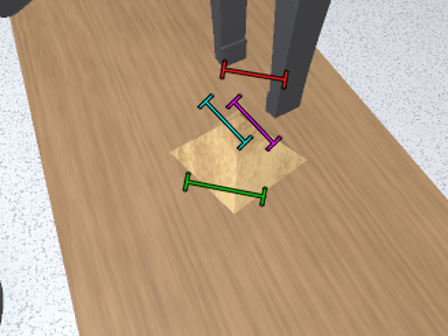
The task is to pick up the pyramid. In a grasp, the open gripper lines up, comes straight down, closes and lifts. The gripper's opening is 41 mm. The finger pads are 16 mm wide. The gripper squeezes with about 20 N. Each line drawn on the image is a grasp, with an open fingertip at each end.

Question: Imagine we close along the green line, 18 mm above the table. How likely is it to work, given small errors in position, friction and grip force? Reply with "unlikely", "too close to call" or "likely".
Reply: unlikely
